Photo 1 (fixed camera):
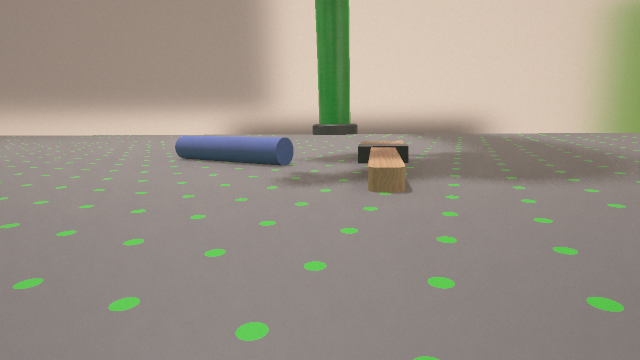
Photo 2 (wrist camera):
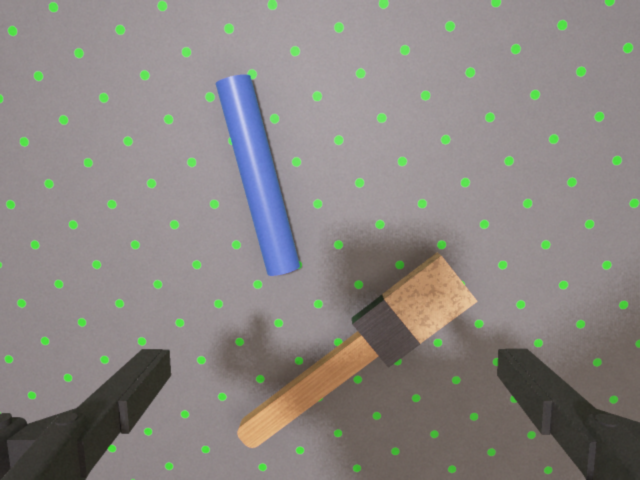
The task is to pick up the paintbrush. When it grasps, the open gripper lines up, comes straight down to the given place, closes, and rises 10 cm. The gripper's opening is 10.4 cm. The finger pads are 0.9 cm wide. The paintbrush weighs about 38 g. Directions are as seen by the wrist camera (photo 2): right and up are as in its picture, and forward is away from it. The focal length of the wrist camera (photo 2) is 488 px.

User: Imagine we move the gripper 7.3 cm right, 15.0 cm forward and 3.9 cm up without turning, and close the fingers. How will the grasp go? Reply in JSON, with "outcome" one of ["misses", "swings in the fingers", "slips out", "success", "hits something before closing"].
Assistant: {"outcome": "misses"}

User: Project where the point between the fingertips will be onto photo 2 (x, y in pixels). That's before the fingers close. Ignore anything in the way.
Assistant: [442, 240]

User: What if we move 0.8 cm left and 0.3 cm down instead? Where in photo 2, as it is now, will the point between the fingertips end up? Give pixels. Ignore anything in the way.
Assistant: [309, 371]

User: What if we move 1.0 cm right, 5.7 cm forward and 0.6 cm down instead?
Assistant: [353, 344]

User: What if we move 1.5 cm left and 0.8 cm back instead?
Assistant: [284, 369]

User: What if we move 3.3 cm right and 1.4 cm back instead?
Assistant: [446, 374]
